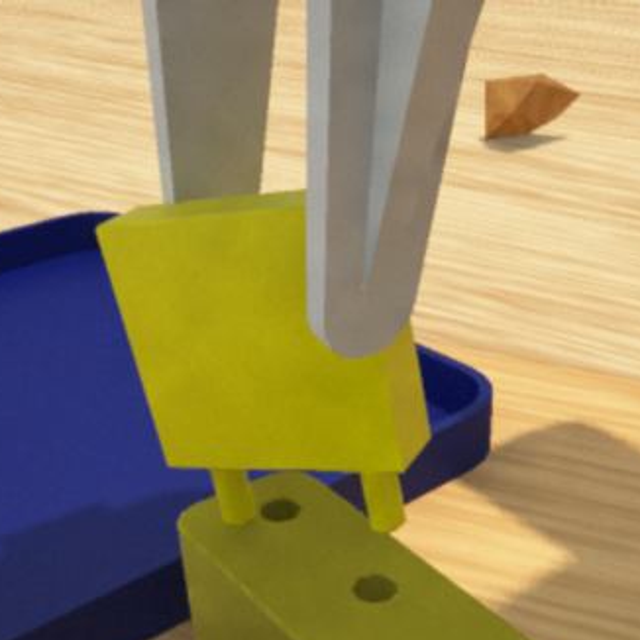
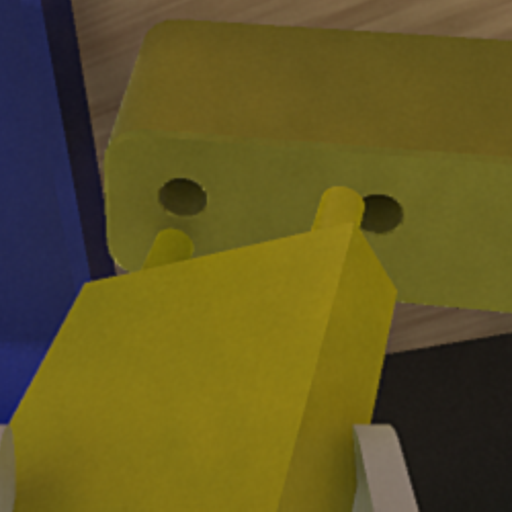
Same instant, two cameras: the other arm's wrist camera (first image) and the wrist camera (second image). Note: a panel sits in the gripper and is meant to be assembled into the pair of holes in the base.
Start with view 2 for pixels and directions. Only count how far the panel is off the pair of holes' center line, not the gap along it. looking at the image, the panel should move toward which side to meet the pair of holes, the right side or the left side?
the right side

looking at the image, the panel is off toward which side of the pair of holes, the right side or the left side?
the left side

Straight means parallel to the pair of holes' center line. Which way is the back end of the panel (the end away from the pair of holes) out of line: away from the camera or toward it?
Away from the camera

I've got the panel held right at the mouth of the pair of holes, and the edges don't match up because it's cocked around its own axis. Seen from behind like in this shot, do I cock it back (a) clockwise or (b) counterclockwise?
a

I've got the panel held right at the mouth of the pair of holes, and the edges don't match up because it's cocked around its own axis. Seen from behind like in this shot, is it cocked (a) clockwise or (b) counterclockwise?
b

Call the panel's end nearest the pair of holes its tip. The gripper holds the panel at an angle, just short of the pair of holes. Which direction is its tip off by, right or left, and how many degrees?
Right, 10 degrees

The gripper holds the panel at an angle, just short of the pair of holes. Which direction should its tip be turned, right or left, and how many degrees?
Left, 10 degrees

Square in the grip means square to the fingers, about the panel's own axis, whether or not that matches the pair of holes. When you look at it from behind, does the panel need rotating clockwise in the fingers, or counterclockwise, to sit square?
clockwise

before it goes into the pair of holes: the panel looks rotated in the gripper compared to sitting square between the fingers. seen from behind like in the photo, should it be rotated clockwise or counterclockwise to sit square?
clockwise
